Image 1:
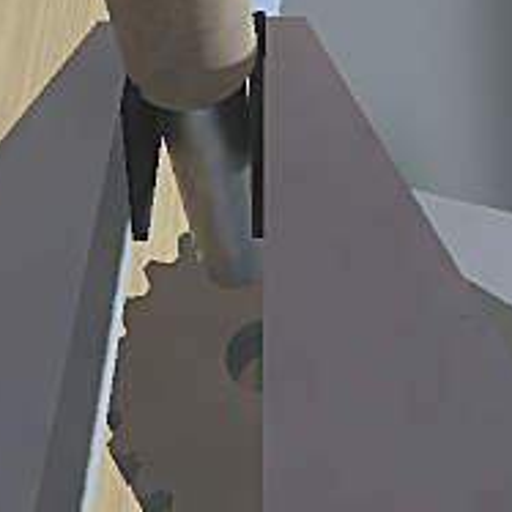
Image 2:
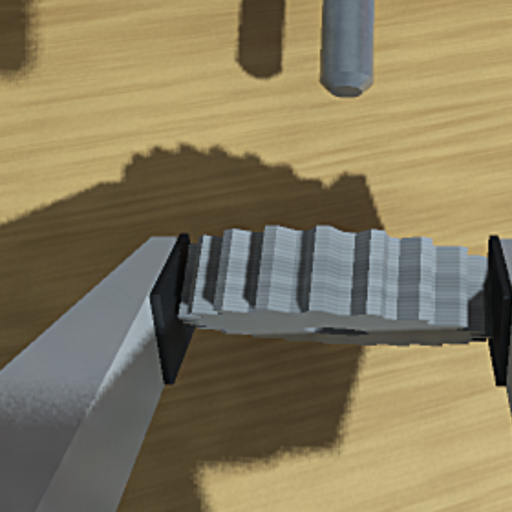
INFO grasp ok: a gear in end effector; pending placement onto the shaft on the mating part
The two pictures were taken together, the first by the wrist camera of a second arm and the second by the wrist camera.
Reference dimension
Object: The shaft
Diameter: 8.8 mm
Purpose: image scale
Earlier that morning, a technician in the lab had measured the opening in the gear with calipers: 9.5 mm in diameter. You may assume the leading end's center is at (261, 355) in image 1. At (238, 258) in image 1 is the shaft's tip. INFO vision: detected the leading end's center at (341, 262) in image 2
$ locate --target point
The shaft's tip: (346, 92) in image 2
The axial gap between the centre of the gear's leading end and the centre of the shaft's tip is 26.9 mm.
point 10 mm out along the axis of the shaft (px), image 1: (247, 297)
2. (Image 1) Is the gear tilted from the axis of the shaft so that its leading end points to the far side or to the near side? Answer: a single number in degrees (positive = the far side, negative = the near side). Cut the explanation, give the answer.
4
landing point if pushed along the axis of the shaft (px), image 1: (239, 258)
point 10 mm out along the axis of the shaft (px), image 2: (344, 152)
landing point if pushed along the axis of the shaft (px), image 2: (346, 91)
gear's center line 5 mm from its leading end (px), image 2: (339, 297)
